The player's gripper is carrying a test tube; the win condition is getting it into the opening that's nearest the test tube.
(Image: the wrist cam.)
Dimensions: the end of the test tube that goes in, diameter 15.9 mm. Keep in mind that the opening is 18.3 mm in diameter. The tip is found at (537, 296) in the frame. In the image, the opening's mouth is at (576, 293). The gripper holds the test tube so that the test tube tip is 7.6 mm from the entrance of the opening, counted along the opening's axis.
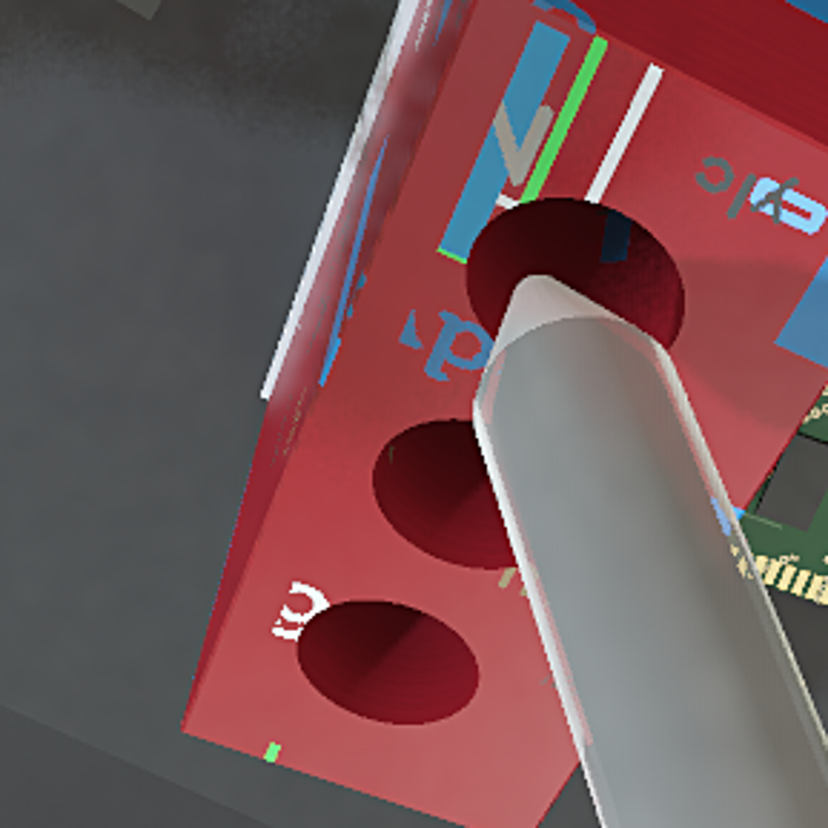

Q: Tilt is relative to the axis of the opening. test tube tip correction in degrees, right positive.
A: 17.7
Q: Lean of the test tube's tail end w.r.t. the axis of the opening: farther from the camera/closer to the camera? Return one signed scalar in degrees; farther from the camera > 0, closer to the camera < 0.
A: -6.9
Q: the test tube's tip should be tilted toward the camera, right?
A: yes
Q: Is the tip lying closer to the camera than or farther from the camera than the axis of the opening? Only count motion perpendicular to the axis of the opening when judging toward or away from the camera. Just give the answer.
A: Closer
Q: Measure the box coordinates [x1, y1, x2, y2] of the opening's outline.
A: [465, 198, 685, 381]
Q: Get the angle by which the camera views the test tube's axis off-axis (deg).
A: 35.6°
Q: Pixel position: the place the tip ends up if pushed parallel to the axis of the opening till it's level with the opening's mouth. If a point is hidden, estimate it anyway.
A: (548, 236)
